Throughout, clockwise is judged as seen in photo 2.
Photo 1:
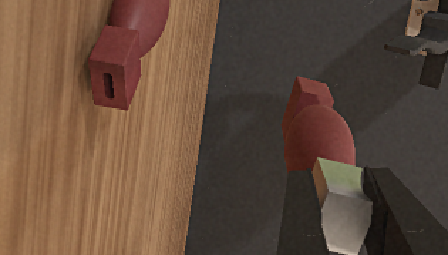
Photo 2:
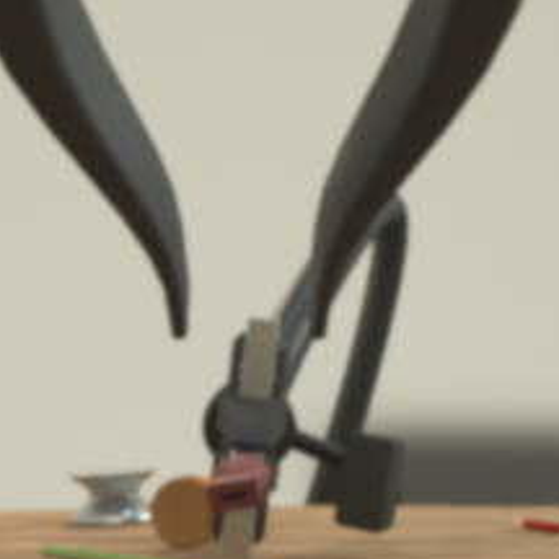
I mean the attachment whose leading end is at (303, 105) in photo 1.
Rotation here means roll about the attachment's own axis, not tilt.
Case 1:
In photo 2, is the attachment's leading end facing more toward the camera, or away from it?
Toward
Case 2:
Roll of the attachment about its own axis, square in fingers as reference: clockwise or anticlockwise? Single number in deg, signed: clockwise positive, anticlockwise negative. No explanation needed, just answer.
-17
